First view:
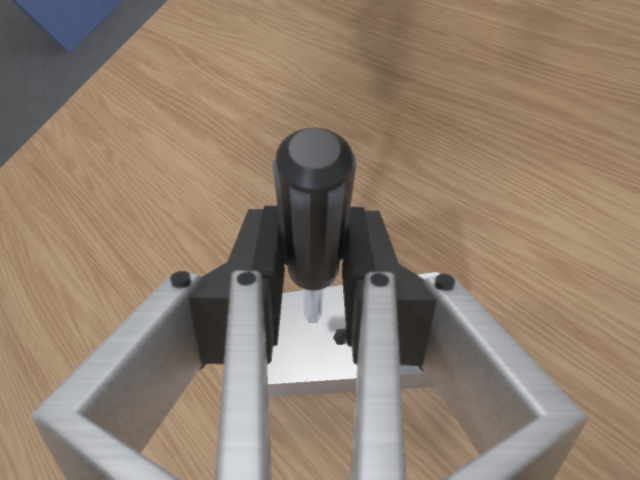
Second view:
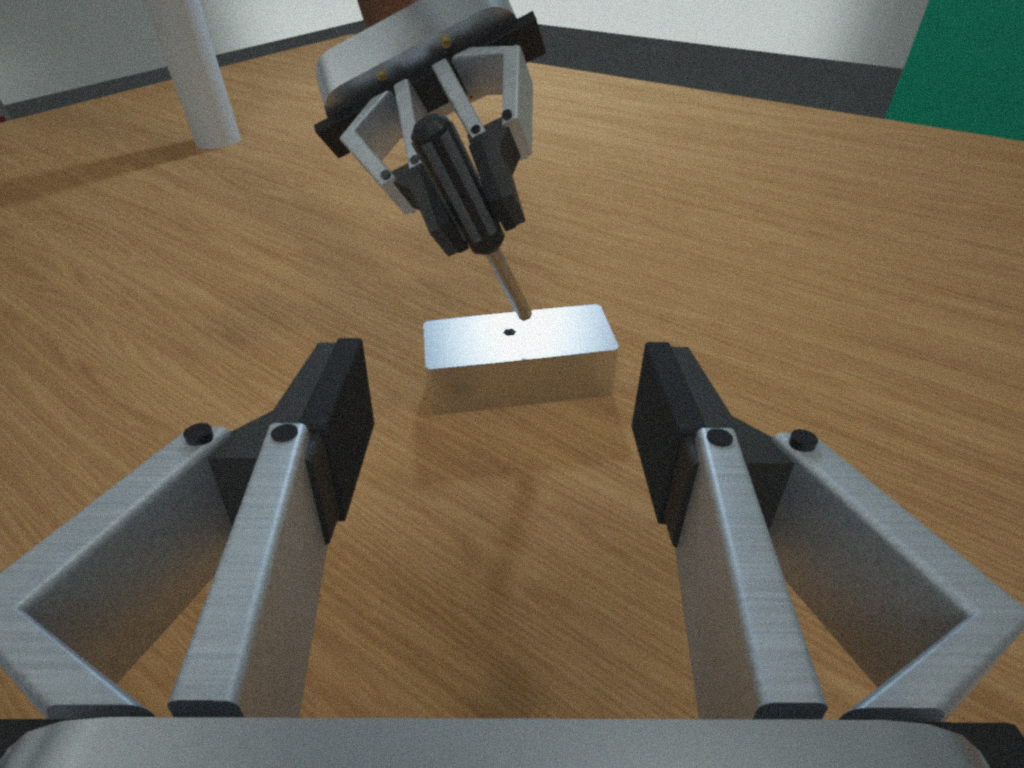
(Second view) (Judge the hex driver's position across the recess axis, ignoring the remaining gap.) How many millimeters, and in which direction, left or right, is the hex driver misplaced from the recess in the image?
9.0 mm, right
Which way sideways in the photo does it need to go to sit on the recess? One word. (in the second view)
left
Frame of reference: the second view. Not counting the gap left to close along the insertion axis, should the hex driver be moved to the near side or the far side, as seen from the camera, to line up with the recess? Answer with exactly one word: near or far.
far
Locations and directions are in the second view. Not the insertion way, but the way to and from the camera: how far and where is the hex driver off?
5.3 mm too close to the camera
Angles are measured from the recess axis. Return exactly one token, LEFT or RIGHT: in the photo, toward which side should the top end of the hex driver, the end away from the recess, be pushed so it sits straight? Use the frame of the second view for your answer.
RIGHT
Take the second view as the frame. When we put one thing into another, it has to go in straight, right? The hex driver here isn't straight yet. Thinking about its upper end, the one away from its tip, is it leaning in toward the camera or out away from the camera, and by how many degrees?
In toward the camera, 4.4 degrees.
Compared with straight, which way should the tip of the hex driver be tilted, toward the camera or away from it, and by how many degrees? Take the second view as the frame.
Toward the camera, 4.4°
